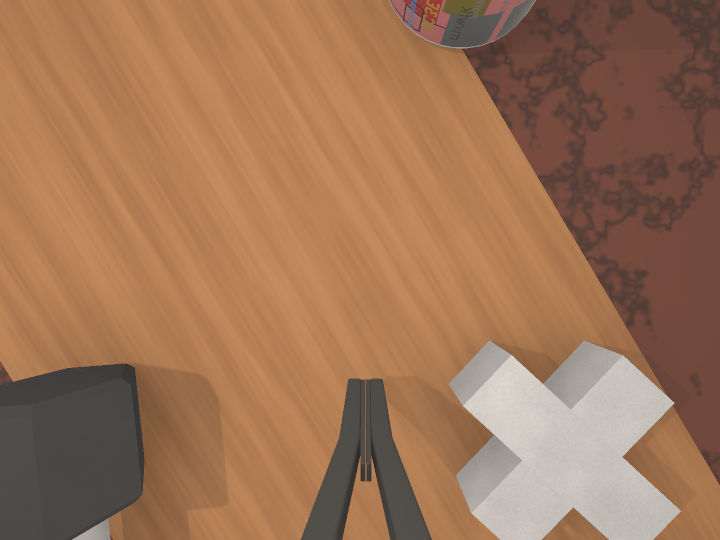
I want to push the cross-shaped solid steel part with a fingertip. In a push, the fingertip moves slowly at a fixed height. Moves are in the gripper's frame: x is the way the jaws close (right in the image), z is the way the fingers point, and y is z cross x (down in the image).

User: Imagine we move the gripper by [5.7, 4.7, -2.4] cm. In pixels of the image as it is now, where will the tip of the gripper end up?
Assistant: [508, 518]

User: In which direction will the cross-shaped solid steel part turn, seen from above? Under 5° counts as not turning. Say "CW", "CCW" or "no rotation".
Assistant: CCW

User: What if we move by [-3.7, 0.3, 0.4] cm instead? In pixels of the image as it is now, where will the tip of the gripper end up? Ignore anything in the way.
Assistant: [274, 386]
